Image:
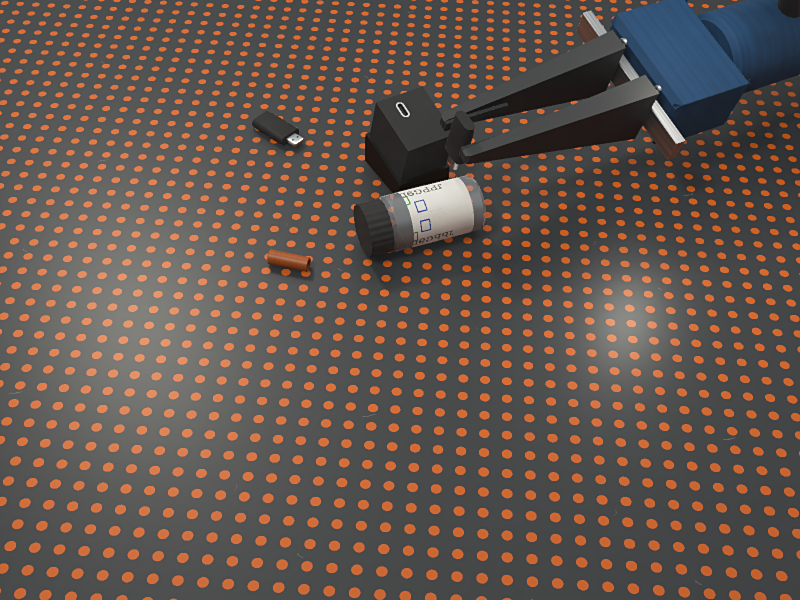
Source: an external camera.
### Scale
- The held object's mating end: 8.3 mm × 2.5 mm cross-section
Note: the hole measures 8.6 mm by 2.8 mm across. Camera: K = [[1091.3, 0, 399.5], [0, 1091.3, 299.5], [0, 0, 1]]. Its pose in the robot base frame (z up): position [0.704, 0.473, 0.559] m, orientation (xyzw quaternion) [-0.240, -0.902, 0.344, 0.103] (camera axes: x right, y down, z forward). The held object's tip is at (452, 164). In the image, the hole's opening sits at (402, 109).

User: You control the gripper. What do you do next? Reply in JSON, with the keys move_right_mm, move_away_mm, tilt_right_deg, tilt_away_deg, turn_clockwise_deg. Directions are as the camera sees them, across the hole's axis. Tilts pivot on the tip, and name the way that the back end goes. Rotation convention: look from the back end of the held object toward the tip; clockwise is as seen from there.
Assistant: {"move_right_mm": -32.1, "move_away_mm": 27.1, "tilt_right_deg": 0, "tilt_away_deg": -7, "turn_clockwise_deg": -3}
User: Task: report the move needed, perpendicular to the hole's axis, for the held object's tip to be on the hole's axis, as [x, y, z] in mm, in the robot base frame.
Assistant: [5.9, -40.3, 10.1]
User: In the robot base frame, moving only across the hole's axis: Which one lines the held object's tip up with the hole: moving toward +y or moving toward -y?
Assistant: -y
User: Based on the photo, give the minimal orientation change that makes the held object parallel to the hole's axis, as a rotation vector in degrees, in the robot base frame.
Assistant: [-5, 5, -1]
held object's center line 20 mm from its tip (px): (460, 136)
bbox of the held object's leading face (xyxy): [447, 158, 457, 170]
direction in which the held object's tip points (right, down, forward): [-0.17, 0.59, 0.79]
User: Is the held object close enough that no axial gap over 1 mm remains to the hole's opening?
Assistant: yes
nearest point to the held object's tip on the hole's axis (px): (402, 109)
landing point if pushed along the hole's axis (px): (451, 165)
